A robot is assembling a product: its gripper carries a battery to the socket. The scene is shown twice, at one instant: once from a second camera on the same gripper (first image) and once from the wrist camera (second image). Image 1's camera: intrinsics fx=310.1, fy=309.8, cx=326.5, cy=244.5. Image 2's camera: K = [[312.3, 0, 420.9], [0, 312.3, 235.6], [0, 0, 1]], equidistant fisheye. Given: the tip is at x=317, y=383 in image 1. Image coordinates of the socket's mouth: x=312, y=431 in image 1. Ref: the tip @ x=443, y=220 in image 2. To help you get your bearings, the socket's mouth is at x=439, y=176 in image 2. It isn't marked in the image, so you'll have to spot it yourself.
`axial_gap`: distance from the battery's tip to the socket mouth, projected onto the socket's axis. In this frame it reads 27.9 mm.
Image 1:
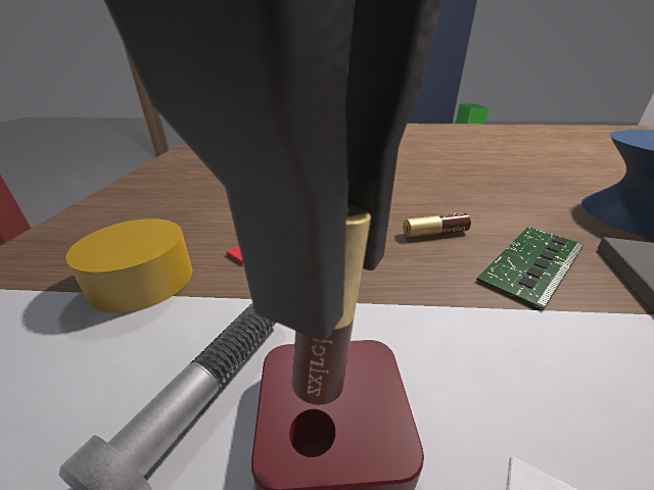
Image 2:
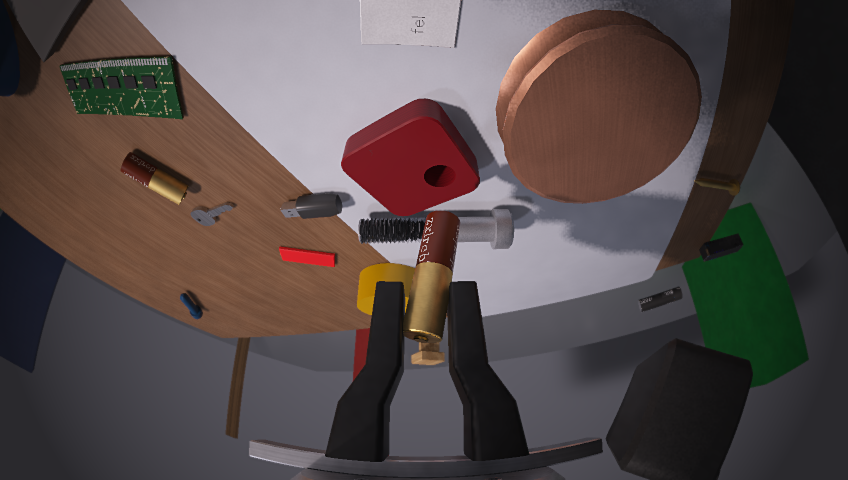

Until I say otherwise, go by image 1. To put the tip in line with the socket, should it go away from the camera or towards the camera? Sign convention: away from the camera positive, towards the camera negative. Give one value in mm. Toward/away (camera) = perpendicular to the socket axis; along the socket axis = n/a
2

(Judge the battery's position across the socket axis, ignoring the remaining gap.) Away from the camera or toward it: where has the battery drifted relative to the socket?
Toward it

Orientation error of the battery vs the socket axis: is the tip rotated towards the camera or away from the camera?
Towards

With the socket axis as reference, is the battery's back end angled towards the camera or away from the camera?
Away

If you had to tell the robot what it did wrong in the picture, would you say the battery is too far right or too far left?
I'd say it's too far right.

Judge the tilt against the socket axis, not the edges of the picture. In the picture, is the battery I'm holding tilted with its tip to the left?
Yes

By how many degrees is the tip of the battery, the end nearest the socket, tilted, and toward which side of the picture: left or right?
6° to the left
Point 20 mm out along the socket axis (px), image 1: x=310, y=395
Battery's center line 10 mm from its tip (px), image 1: x=320, y=355
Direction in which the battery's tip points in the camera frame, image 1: [-0.10, 0.92, 0.39]
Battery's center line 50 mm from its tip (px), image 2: x=421, y=337
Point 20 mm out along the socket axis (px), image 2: x=441, y=209
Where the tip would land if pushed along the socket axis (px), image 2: x=440, y=172
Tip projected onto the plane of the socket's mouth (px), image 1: x=318, y=436
